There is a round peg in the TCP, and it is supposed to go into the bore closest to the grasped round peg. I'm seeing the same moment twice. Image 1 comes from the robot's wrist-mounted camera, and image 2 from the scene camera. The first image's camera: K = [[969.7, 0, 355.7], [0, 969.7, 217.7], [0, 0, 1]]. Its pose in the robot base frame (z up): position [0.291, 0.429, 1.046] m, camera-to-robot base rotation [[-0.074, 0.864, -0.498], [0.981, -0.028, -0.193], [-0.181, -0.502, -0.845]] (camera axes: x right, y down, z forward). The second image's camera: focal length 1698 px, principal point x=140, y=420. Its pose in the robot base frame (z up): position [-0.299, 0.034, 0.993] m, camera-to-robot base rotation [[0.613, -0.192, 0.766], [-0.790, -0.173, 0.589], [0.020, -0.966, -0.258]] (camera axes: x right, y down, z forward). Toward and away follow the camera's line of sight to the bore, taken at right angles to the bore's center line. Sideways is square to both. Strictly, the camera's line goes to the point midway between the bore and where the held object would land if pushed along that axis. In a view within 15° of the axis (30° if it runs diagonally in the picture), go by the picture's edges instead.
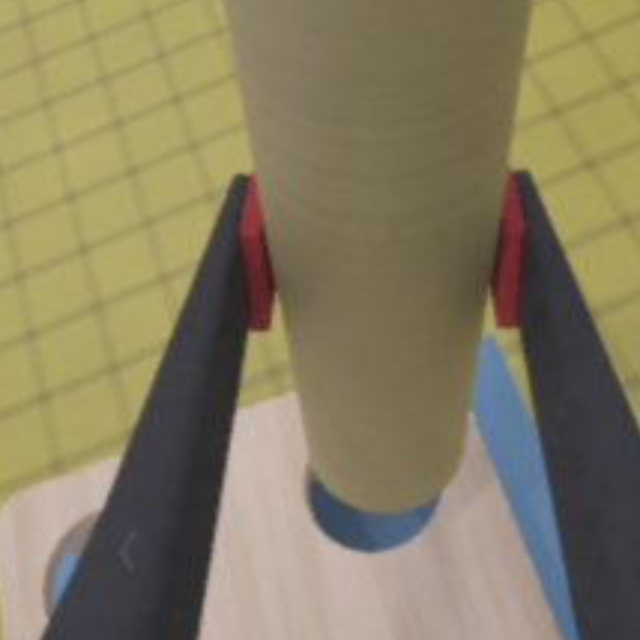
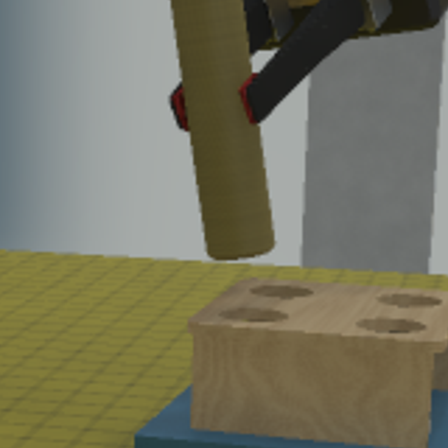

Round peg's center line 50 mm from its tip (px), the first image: x=382, y=283
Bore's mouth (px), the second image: x=253, y=315
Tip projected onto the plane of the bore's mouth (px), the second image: x=239, y=313

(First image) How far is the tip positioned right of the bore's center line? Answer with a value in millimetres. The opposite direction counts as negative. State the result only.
6

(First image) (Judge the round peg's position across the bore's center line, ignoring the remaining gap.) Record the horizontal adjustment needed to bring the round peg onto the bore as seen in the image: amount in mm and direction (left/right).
6 mm left
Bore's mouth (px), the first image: x=372, y=479
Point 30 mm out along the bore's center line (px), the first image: x=341, y=429
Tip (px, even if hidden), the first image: x=385, y=438
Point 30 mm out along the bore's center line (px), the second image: x=256, y=238

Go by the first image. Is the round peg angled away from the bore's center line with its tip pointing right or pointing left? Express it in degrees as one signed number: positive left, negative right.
10
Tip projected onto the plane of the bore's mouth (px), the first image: x=404, y=476
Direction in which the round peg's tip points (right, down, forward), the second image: [0.15, 0.96, 0.24]
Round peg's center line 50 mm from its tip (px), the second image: x=223, y=125
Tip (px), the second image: x=241, y=254
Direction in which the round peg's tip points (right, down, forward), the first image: [0.03, 0.58, 0.81]

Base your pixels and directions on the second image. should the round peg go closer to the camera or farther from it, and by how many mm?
closer to the camera, 3 mm
